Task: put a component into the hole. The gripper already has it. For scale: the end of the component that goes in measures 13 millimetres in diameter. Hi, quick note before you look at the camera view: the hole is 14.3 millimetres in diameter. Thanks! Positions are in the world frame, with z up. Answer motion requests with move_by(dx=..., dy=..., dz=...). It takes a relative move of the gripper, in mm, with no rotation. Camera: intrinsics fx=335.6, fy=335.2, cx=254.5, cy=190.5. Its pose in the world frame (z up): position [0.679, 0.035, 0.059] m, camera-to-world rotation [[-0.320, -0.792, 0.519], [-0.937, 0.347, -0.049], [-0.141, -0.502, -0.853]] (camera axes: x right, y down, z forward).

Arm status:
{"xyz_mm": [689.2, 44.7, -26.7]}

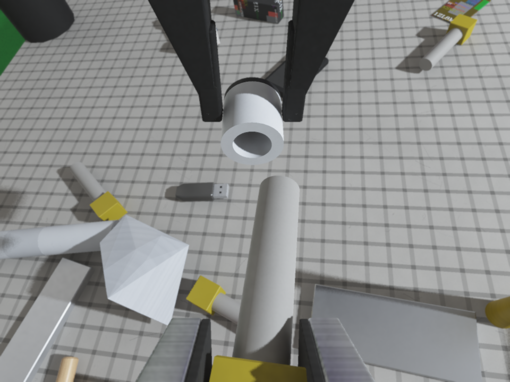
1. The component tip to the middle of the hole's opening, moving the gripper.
move_by(dx=22.9, dy=2.0, dz=-2.2)
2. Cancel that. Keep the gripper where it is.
move_by(dx=0.0, dy=0.0, dz=0.0)
